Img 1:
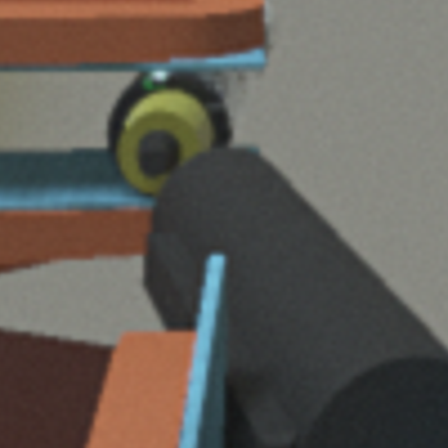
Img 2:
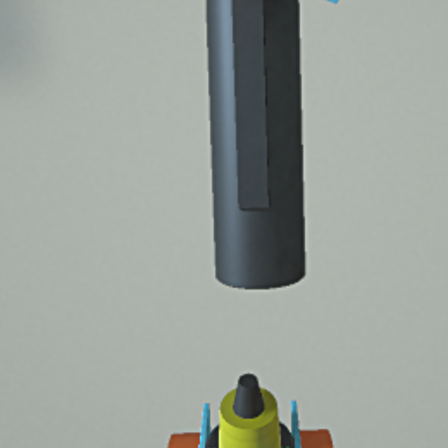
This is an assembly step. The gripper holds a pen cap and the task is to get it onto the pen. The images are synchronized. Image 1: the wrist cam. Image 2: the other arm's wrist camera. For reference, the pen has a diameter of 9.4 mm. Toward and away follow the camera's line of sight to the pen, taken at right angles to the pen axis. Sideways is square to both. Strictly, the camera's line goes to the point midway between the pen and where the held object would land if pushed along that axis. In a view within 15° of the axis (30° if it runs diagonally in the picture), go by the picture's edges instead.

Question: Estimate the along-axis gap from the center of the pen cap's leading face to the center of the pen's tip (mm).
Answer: 12.1 mm
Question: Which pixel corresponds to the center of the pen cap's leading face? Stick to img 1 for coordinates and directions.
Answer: [221, 220]
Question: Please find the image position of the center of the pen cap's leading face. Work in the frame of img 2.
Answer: [260, 275]
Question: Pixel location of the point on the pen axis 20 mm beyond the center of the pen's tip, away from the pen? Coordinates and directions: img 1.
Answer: [119, 220]
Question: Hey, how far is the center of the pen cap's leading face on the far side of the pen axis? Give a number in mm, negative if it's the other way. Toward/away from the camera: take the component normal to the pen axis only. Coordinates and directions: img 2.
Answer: +8.2
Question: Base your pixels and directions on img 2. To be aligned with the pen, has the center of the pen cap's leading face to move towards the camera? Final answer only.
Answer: yes
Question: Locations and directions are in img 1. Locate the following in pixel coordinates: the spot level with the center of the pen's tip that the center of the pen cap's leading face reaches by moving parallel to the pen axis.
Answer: [234, 186]
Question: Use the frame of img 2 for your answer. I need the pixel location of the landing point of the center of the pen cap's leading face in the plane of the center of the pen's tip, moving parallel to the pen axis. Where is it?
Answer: [262, 341]
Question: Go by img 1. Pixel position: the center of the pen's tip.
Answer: [152, 163]
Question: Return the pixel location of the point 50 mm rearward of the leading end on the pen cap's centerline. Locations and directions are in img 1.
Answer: [372, 428]
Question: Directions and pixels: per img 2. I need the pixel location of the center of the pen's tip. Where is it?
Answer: [248, 380]
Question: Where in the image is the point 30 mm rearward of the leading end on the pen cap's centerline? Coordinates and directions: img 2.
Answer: [254, 73]
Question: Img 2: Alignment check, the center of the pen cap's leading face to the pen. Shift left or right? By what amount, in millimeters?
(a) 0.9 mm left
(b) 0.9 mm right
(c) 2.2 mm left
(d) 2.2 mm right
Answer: c
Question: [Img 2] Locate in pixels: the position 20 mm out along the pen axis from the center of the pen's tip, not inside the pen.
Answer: [244, 260]
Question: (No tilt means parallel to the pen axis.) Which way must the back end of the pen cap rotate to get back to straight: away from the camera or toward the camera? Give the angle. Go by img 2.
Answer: Toward the camera, 17°
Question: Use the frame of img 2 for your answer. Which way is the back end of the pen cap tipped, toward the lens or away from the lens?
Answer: Away from the lens
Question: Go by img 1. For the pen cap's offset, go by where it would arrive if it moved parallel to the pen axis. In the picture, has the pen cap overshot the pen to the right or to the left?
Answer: It has overshot to the right.
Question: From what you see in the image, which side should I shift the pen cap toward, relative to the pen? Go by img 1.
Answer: The left
